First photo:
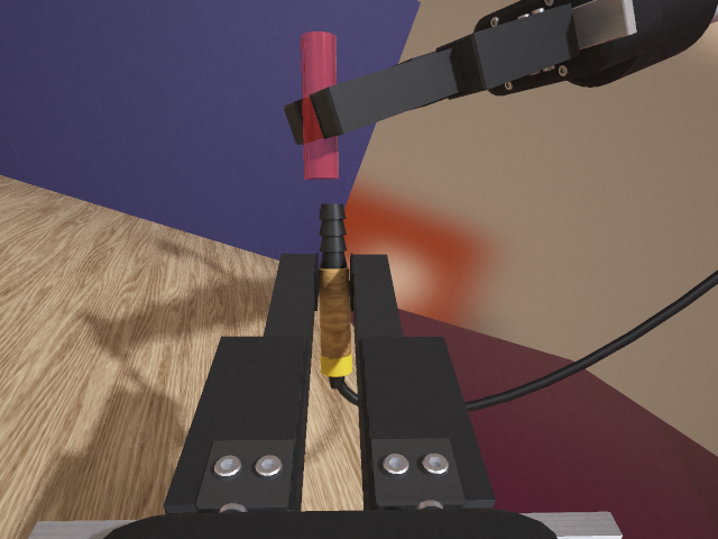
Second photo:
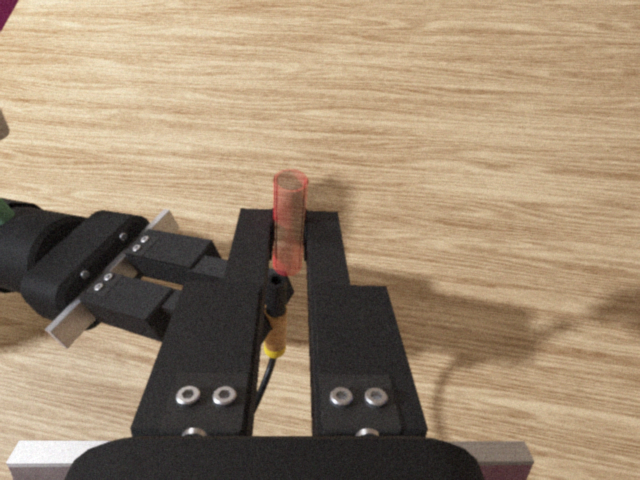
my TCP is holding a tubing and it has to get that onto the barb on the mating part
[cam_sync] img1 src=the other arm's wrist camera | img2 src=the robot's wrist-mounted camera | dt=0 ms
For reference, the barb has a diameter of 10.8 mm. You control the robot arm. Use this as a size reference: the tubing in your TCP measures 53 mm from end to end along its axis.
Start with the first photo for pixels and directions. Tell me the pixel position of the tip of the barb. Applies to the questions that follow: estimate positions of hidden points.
[331, 203]
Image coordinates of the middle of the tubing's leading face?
[321, 179]
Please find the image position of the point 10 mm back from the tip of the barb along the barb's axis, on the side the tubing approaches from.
[331, 177]
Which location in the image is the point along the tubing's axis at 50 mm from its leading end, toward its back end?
[318, 44]
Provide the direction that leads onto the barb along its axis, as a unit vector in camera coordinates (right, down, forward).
[0.02, 0.99, 0.13]
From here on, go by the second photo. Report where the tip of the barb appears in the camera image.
[276, 280]
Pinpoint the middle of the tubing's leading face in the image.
[287, 265]
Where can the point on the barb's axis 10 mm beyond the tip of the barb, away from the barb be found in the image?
[276, 267]
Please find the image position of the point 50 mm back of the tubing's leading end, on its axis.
[290, 185]
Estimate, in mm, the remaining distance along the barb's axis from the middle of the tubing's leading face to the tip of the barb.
9.6 mm
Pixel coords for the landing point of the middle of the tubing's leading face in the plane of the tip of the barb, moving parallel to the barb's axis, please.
[286, 277]
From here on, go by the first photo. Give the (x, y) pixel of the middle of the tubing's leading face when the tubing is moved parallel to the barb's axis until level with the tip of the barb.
[322, 203]
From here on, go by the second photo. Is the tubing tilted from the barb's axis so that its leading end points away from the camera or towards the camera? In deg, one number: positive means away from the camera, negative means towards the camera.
0
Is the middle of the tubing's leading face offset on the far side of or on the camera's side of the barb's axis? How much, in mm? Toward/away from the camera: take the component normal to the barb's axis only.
Far side, 1.7 mm
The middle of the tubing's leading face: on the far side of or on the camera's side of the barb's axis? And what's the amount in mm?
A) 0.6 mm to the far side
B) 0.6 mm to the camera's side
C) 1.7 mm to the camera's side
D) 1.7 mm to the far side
D
